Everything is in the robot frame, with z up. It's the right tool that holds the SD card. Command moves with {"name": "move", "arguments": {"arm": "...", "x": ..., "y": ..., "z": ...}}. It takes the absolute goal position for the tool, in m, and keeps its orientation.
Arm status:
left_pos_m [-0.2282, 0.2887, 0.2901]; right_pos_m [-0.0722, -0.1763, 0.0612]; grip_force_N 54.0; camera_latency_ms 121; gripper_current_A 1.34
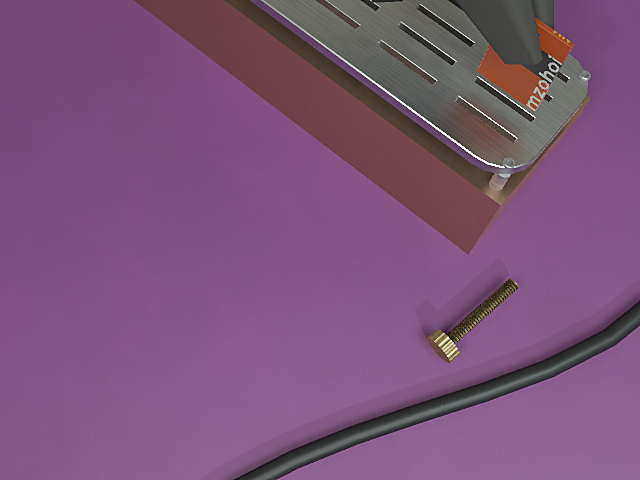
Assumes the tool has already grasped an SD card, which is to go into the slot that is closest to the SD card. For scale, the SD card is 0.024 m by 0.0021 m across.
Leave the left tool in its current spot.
{"name": "move", "arguments": {"arm": "left", "x": -0.2282, "y": 0.2887, "z": 0.2901}}

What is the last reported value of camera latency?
121 ms
